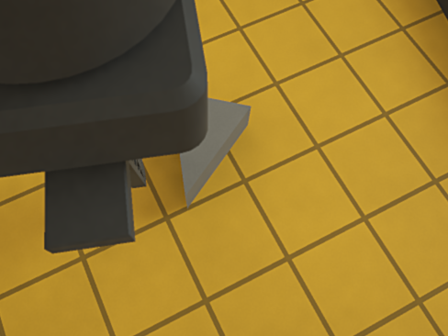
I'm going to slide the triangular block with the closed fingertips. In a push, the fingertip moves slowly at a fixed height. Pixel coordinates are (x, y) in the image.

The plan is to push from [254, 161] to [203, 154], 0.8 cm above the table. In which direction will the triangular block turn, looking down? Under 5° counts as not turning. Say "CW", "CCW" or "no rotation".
CW
